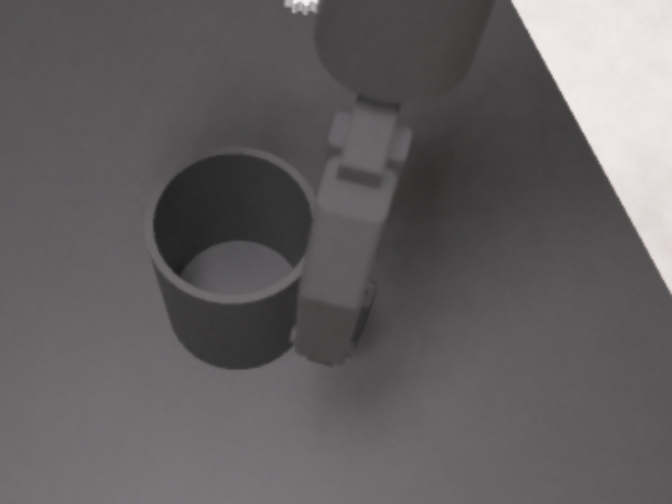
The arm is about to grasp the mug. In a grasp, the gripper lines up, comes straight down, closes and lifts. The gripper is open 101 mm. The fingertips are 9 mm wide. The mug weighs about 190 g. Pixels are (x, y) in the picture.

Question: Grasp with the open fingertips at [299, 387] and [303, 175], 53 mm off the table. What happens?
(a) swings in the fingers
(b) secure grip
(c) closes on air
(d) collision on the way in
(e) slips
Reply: b
